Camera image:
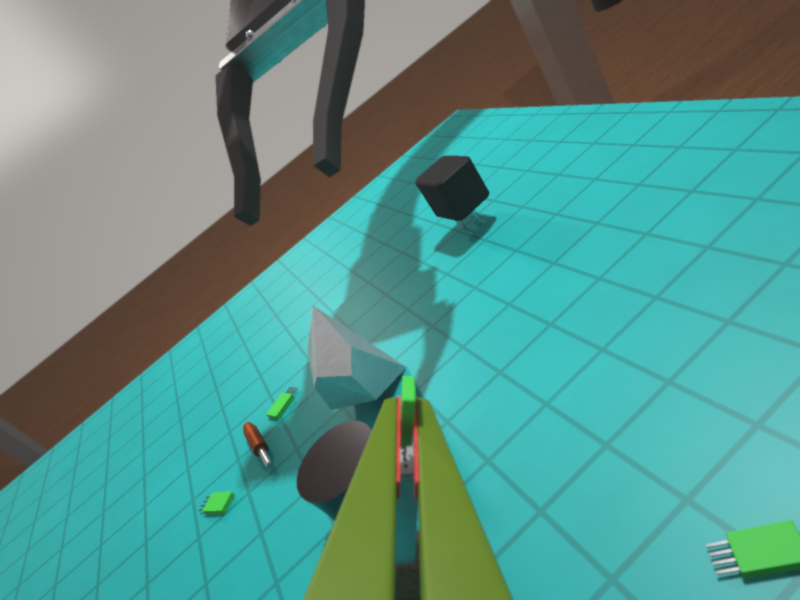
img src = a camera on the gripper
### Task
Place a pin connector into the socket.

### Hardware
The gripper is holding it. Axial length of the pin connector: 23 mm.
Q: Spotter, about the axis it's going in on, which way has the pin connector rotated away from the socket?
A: Clockwise
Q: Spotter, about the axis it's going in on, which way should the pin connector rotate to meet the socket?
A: Counterclockwise
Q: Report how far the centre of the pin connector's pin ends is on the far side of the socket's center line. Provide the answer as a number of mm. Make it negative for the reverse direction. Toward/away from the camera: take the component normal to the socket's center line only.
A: -2
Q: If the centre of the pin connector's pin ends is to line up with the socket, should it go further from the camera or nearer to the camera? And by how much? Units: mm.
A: Further, 2 mm
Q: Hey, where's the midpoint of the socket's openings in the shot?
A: [404, 456]
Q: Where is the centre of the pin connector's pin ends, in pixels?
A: [404, 448]
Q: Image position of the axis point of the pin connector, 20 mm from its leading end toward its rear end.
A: [408, 395]
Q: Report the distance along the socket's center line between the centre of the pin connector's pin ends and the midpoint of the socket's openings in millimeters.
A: 5 mm
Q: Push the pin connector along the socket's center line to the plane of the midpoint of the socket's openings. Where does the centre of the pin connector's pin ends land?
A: [403, 460]
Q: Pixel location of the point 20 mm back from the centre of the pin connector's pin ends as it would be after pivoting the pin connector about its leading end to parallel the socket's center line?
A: [406, 395]
